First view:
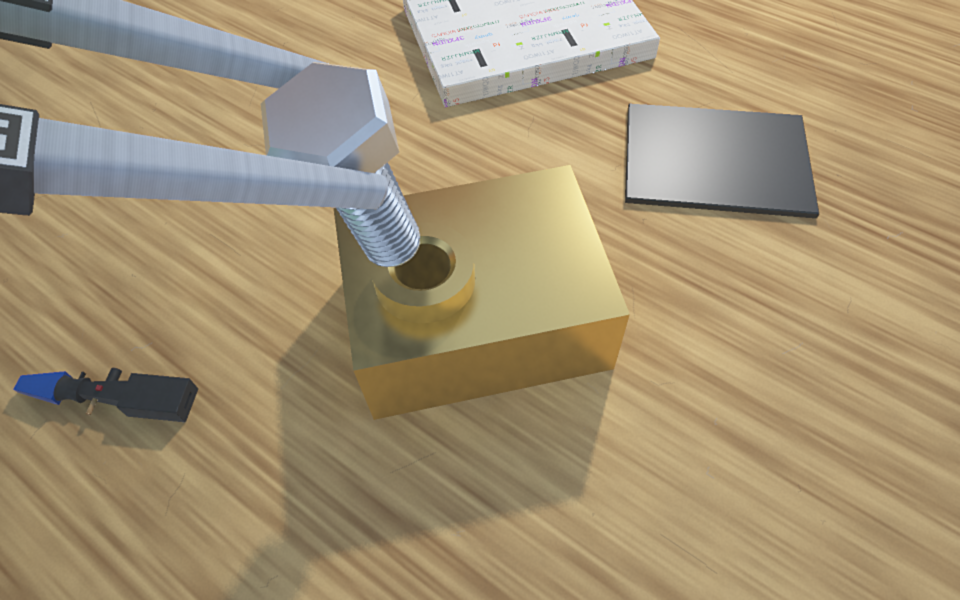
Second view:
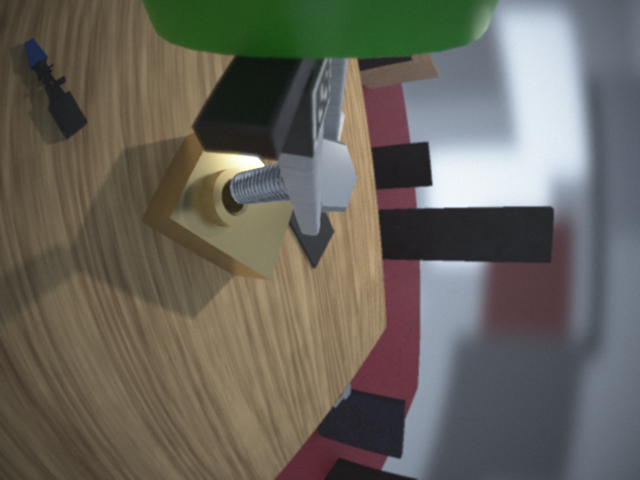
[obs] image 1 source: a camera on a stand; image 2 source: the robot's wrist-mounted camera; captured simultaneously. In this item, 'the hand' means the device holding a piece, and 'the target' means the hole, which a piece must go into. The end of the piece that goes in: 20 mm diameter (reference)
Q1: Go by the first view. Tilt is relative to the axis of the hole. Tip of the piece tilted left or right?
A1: Right
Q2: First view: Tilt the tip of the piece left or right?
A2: Left
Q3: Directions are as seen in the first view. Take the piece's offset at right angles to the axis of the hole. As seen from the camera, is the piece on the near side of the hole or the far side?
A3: near
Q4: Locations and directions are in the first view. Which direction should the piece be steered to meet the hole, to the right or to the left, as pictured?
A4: It should be steered to the right.
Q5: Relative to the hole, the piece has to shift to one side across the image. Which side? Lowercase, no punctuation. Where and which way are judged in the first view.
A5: right
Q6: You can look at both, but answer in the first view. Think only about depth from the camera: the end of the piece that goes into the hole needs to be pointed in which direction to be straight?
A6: Toward the camera
